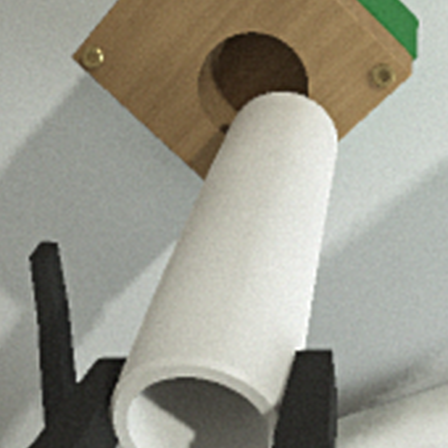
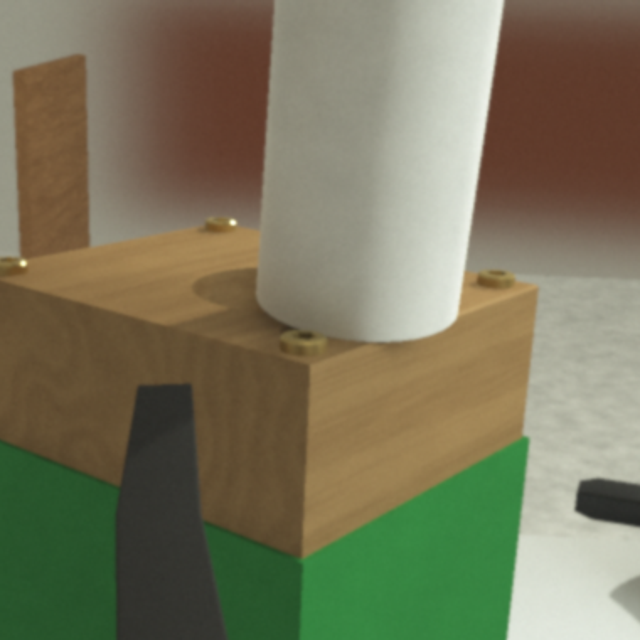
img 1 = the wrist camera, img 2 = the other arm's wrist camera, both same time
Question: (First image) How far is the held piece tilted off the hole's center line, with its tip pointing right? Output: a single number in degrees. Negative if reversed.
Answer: -1
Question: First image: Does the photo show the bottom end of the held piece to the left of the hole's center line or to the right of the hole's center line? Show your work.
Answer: Tip at [283, 143], hole at [252, 87]
Gap along the axis ≈ 2.2 mm
Pushed straight in, it lands at [284, 141]
Its miss has a component of 27.8 px right
Scale that way ≈ 3.47 px/mm
Offset = 27.8 / 3.47 = 8.0 mm
=> Right
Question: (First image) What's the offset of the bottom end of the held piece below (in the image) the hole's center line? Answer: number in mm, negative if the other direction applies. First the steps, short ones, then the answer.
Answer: Tip at [283, 143], hole at [252, 87]
Gap along the axis ≈ 2.2 mm
Pushed straight in, it lands at [284, 141]
Its miss has a component of 54.6 px toward the bottom of the picture
Scale that way ≈ 3.4 px/mm
Offset = 54.6 / 3.4 = 16.1 mm
=> 16.1
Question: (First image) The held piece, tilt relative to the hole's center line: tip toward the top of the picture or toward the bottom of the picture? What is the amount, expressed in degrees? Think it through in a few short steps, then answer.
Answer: Tip at [283, 143]
50 mm back along its center line: [255, 230]
If it were straight, that would be at [249, 204]
The difference has a component of 26.4 px toward the bottom of the picture
At about 4.09 px/mm, that's 26.4 / 4.09 = 6.5 mm
Its rear end leans asin(6.5 / 50) = 7° that way, so its tip points toward the top of the picture
=> Up, 7 degrees
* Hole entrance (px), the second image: [287, 288]
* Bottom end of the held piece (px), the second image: [356, 300]
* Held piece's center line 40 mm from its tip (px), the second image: [384, 32]
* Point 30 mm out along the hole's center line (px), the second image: [294, 103]
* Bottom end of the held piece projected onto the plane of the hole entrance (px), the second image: [355, 314]
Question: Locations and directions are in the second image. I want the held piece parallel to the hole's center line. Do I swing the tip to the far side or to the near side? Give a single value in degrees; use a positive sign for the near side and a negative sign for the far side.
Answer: 7
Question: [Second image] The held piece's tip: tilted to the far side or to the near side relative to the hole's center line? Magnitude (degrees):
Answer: Far side, 7 degrees
